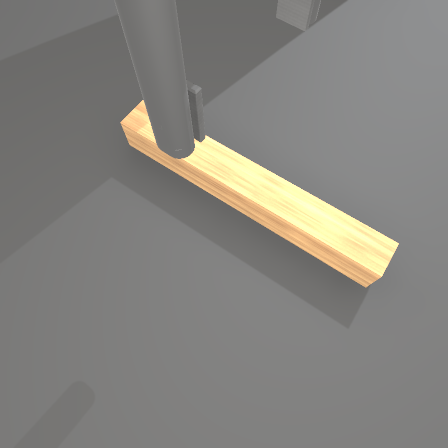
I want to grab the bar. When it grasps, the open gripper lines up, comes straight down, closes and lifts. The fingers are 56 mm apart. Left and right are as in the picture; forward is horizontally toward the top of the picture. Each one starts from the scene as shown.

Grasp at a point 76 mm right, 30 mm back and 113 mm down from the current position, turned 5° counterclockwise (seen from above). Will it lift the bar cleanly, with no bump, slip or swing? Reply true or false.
true

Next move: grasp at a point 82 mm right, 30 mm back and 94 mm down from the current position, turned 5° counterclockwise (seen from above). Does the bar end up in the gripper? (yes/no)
no

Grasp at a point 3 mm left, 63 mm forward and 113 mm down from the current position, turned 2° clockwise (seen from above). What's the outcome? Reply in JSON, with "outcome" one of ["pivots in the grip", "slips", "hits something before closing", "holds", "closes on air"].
{"outcome": "hits something before closing"}

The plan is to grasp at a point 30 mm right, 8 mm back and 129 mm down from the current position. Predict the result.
A finger hits the table on the way in.
